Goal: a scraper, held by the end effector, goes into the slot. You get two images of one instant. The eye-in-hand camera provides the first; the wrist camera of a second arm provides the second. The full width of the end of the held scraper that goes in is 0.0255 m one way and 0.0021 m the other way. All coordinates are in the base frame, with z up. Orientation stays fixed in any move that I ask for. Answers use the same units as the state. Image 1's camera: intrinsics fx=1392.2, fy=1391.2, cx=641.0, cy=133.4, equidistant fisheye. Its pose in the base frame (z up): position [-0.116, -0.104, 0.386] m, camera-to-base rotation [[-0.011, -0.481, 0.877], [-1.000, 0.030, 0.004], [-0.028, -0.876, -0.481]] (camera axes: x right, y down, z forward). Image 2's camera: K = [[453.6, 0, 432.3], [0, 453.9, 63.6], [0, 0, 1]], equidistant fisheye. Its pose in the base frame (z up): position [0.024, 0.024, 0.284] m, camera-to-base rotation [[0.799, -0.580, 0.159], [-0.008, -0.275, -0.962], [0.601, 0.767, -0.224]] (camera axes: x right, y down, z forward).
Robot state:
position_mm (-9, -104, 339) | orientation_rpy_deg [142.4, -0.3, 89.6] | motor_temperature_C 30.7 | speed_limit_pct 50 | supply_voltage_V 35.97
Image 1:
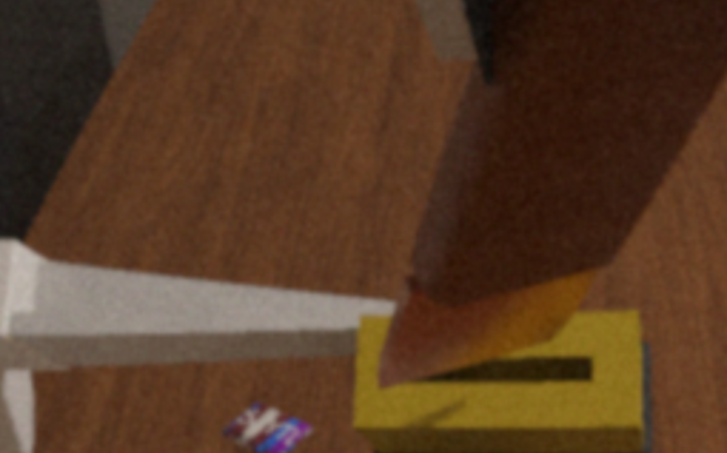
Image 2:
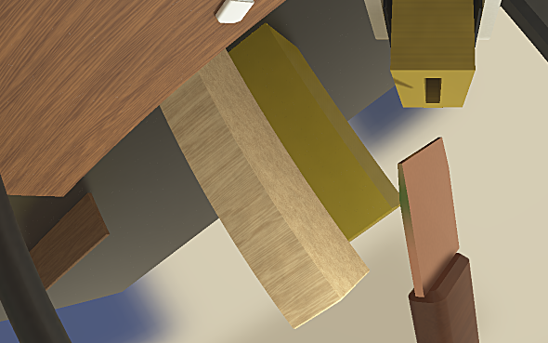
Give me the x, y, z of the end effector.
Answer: (-9, -104, 339)
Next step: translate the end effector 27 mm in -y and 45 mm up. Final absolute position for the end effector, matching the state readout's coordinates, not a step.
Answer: (-9, -131, 384)
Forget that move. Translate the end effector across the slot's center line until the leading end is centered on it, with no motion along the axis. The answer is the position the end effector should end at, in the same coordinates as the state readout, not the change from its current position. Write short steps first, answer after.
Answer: Now at (-9, -104, 339)
Move by (2, -2, 1)
x: -9 + 2 = -7
y: -104 - 2 = -106
z: 339 + 1 = 340
So: (-7, -106, 340)
